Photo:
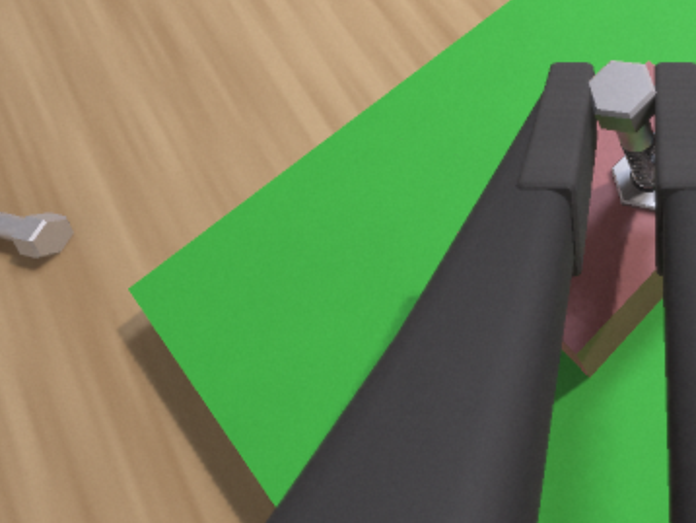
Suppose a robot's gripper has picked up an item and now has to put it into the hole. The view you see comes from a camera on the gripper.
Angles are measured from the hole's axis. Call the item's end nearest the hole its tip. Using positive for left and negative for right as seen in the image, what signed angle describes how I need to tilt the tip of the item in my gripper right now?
8°

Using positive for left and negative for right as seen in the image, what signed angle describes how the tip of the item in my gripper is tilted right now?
-8°

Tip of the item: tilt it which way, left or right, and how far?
8° to the left
